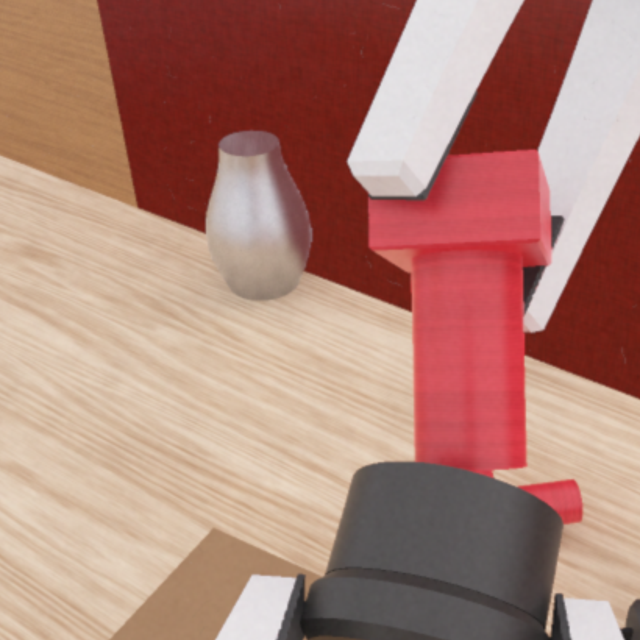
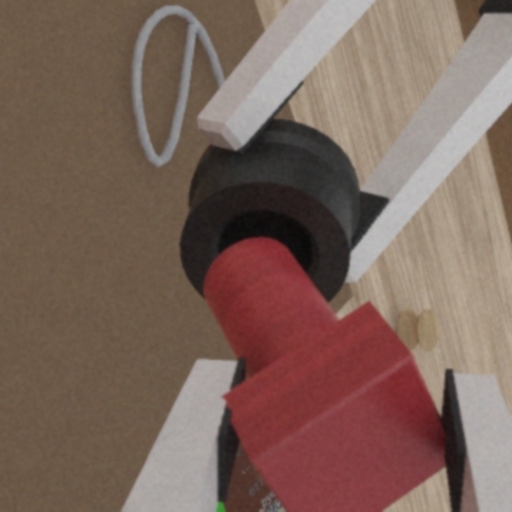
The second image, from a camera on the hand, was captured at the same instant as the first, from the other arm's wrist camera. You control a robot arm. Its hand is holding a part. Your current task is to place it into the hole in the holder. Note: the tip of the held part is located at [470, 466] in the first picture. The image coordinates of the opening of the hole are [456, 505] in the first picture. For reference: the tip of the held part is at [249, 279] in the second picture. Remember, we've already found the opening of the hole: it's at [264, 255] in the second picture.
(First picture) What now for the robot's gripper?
Swing the part's tail end 13.9° right and 23.8° to the far side, pivoting on its tip. Move the part 0.8 mm left and 1.7 mm to the near side. Then slide it straight in.
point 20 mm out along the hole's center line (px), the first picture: [483, 385]
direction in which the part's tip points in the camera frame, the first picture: [0.02, 1.00, -0.08]
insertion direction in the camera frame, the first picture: [-0.23, 0.86, -0.46]
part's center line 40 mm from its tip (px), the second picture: [347, 433]
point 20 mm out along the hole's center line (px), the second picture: [251, 326]
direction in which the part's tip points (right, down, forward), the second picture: [-0.43, -0.41, 0.81]
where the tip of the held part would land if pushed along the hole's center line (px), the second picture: [254, 256]
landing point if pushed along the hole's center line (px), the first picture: [461, 510]
